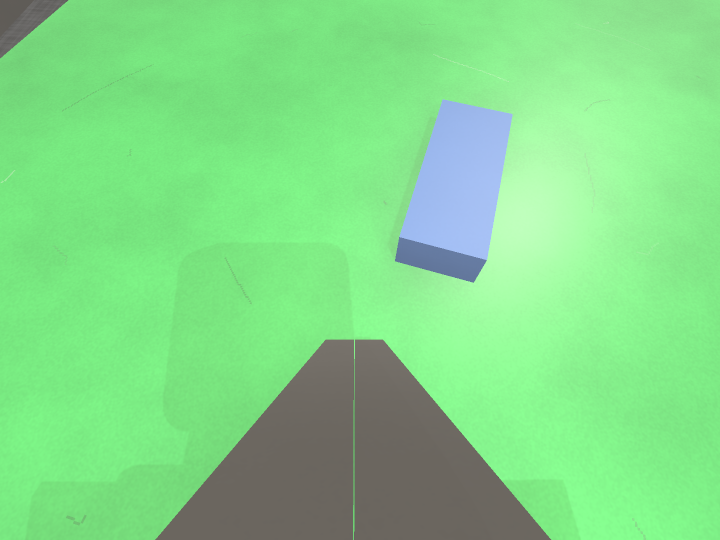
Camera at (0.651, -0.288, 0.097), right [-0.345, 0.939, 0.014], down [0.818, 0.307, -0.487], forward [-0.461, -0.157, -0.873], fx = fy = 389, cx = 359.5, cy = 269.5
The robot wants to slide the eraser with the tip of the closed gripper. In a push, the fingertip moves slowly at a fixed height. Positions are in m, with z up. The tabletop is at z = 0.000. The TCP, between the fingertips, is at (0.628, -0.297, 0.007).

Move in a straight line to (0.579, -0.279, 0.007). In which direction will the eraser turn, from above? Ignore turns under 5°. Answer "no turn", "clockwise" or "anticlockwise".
anticlockwise

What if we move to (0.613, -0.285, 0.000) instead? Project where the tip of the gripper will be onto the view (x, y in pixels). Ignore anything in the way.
(418, 336)

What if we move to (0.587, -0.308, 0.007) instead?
(368, 221)
